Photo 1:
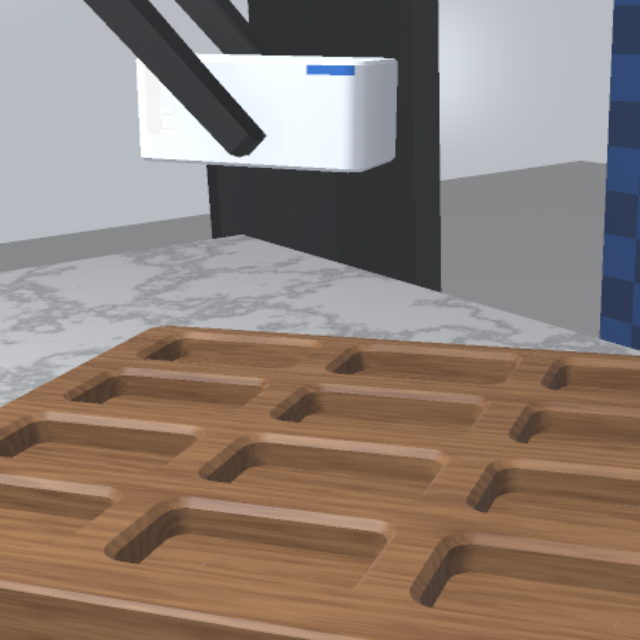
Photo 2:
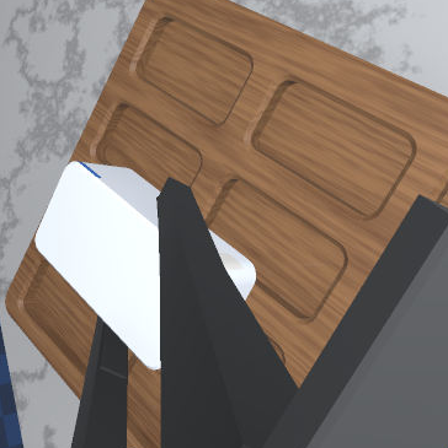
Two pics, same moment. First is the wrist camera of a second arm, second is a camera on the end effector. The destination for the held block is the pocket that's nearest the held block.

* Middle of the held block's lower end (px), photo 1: [268, 159]
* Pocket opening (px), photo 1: [324, 464]
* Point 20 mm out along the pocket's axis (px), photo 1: [320, 390]
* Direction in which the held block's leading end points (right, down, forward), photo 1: [-0.01, 0.94, 0.35]
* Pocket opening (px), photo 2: [263, 245]
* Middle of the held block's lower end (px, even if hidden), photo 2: [164, 255]
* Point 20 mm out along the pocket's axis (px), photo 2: [237, 245]
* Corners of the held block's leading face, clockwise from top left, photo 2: [125, 166], [259, 270], [210, 359], [89, 242]
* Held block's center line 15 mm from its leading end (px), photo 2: [127, 256]
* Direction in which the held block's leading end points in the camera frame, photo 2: [0.67, 0.11, 0.73]
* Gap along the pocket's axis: 7.7 cm
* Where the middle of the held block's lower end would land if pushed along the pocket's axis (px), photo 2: [286, 250]
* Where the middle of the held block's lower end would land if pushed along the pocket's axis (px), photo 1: [288, 466]

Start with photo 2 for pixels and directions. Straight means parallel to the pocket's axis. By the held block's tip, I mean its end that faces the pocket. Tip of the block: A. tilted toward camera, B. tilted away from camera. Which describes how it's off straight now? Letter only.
A

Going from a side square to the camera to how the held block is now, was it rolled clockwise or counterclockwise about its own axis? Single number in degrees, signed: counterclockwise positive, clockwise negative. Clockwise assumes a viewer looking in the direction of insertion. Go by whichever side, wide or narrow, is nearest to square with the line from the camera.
-35

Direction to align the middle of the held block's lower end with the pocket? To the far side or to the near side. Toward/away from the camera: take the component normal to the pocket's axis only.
Far side

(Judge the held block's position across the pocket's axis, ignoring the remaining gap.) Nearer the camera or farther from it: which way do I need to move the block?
Farther from it.

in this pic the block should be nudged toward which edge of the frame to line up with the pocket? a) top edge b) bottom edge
a

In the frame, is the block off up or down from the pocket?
down
